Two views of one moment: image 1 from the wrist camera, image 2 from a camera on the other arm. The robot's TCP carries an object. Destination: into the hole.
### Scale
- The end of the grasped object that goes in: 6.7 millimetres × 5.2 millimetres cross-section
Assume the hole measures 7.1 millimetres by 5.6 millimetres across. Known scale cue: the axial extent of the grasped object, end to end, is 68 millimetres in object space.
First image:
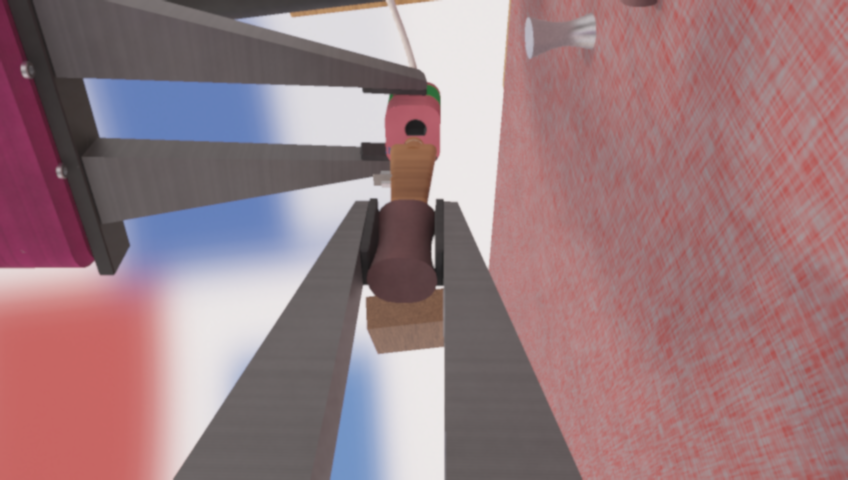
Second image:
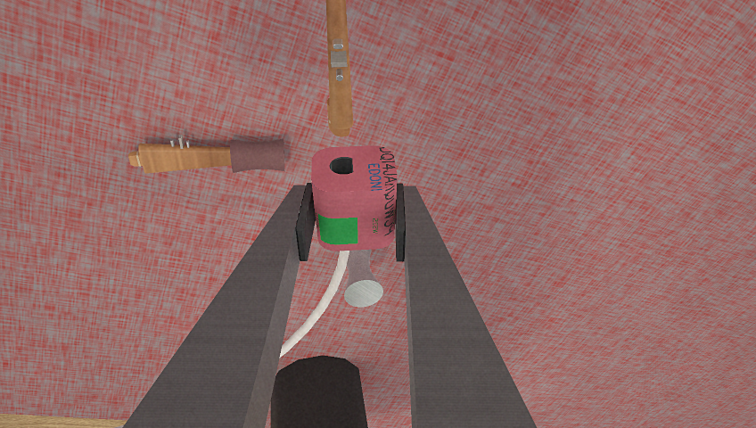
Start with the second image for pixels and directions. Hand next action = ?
It's lined up and straight, so slide it straight in.
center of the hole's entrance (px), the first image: (415, 129)
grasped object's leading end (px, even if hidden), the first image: (414, 144)
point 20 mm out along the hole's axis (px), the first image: (413, 157)
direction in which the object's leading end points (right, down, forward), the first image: [0.03, -0.59, 0.81]
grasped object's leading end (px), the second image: (342, 130)
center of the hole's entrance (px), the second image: (343, 165)
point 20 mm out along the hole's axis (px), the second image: (340, 98)
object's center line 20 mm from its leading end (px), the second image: (338, 55)
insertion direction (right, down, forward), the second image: [-0.01, 0.72, 0.69]
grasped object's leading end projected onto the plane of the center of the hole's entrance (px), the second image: (343, 165)
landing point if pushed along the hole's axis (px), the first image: (415, 129)
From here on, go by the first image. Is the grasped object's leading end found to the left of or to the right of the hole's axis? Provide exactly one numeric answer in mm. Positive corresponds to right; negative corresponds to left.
0
